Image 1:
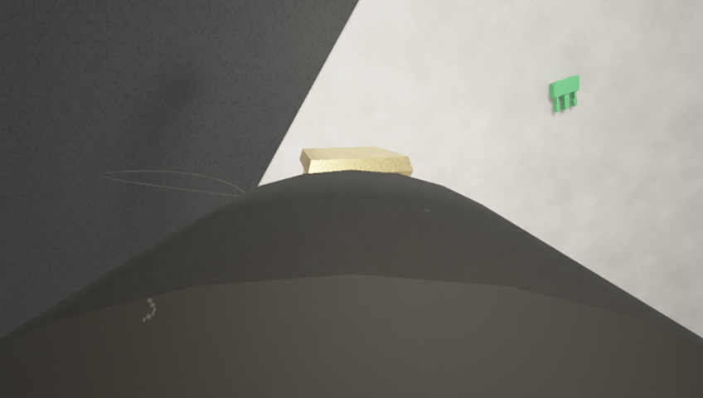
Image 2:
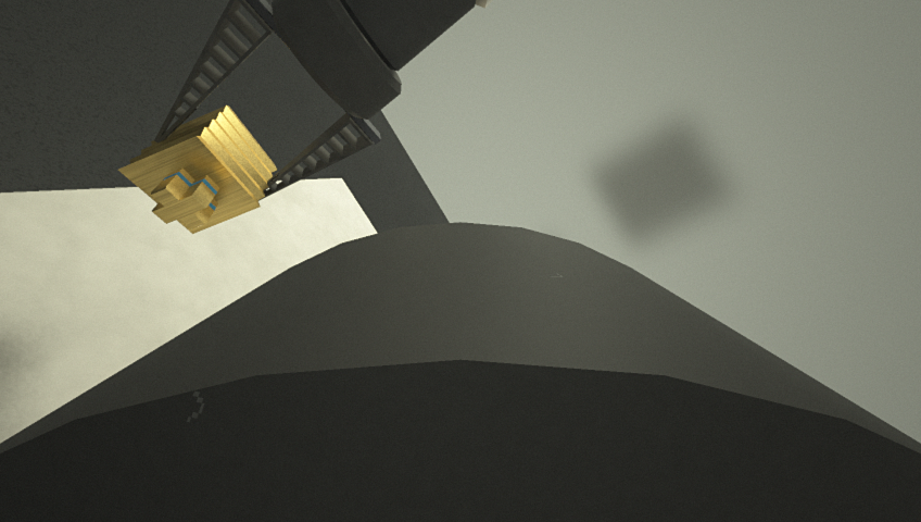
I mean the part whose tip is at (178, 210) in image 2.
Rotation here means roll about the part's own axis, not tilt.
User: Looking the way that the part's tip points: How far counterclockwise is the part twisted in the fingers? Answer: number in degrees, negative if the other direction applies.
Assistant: 15
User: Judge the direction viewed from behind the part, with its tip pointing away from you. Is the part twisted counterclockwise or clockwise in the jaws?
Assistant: counterclockwise
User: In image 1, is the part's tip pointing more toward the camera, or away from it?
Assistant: away
